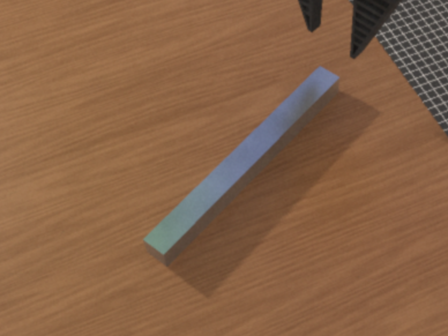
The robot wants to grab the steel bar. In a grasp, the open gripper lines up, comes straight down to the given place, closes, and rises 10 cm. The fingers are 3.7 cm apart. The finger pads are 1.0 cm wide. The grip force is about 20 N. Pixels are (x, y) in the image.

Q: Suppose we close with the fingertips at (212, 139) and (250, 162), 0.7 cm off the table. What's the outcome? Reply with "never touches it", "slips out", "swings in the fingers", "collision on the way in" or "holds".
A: collision on the way in
